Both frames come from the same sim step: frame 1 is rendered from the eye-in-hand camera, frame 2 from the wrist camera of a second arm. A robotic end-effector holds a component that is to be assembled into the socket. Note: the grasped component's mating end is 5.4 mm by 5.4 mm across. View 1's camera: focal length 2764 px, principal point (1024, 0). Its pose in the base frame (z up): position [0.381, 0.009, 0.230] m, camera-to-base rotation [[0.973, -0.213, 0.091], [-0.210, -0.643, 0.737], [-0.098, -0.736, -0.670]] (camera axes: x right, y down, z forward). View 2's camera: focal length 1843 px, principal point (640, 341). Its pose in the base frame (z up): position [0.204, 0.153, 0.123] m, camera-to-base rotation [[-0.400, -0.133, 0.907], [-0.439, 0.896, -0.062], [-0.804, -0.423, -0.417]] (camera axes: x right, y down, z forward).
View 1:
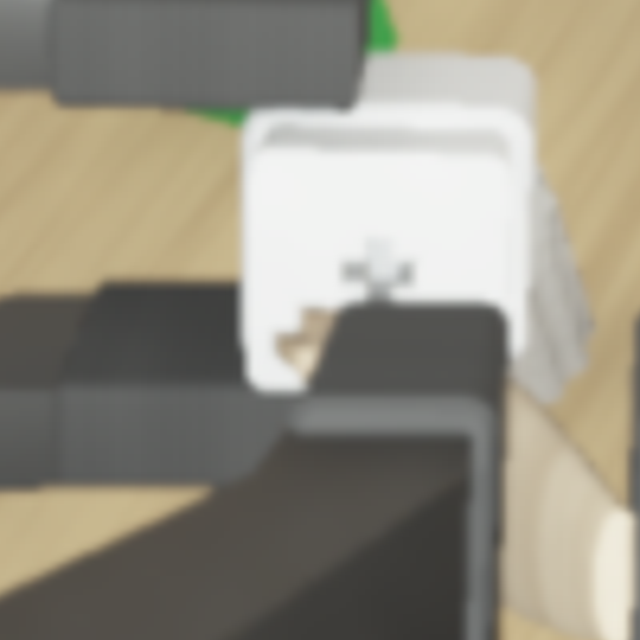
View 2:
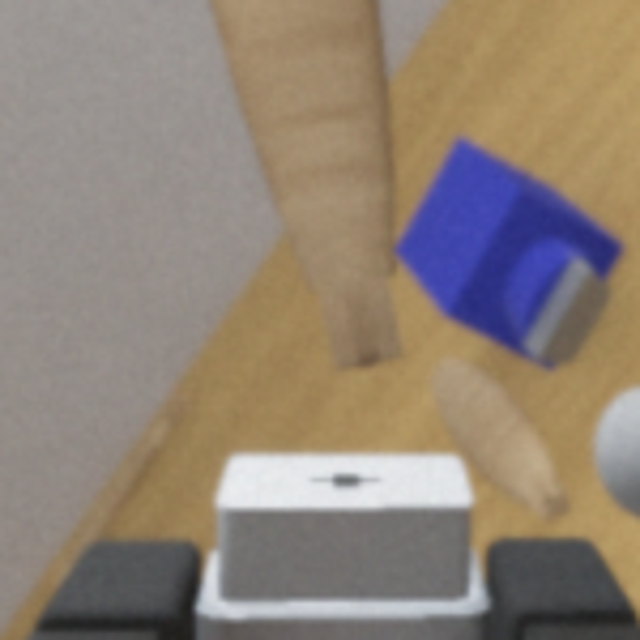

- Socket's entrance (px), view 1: (378, 272)
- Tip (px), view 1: (309, 340)
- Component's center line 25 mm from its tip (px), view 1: (384, 397)
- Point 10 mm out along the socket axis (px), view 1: (368, 318)
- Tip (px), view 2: (369, 362)
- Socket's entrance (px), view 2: (346, 480)
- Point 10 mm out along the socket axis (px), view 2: (347, 358)
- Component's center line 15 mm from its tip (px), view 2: (331, 179)
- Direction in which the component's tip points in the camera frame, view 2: [0.22, 0.97, -0.12]
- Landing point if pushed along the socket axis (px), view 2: (367, 491)
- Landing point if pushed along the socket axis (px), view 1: (323, 291)
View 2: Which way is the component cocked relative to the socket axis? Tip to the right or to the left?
Right
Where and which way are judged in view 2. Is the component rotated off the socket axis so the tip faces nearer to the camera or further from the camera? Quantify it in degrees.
17° nearer
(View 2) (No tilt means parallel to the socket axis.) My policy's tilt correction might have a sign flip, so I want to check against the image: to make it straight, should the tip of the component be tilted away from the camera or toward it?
The tip should be tilted away from the camera.
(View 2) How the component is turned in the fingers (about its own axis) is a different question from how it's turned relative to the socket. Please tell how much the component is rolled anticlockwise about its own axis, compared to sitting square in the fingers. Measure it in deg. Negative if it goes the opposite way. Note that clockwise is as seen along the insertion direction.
1
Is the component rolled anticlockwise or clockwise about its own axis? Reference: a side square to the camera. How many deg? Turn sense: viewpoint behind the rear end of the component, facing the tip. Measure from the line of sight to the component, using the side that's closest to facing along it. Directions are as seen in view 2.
Can't tell exactly from this view: probably between 24° clockwise and 5° anticlockwise. A closer look or another angle would help.
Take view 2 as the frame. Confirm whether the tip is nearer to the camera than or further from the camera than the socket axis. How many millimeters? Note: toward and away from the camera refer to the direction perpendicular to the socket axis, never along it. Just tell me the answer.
4.2 mm nearer
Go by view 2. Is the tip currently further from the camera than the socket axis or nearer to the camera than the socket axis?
Nearer
